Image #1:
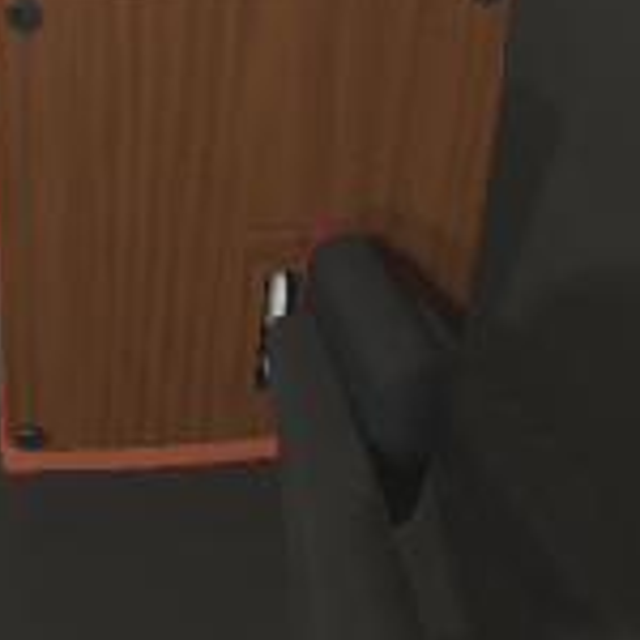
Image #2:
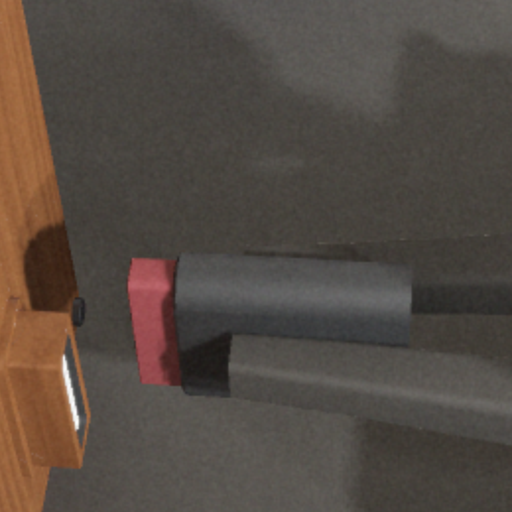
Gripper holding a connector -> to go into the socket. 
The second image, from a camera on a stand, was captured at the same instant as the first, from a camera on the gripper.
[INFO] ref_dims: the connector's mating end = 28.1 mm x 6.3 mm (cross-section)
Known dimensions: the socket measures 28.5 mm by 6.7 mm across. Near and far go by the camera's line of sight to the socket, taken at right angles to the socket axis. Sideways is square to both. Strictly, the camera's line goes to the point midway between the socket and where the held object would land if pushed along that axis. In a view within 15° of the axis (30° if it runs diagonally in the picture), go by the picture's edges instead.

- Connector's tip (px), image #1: (318, 287)
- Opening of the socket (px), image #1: (278, 333)
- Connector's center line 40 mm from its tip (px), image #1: (388, 436)
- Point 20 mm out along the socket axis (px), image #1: (302, 398)
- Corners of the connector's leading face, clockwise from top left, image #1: (310, 219), (347, 217), (325, 349), (290, 352)
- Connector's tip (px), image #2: (136, 322)
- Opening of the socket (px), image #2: (75, 392)
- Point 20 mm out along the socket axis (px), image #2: (191, 400)
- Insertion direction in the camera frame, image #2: [-1.00, -0.05, 0.08]
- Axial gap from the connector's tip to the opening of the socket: 11.8 mm
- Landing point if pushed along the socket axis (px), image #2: (65, 318)
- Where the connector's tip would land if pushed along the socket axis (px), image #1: (302, 253)
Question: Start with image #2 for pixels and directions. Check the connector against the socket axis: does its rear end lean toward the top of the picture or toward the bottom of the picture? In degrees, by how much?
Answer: 0.0°
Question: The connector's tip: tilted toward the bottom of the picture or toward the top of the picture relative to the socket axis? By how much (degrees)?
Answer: 0.0°
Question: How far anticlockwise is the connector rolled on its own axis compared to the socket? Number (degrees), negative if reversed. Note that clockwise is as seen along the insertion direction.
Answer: -2.3
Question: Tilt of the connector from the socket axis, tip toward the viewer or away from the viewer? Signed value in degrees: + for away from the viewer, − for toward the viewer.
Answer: 0.0
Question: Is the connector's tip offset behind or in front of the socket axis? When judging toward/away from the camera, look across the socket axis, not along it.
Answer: In front
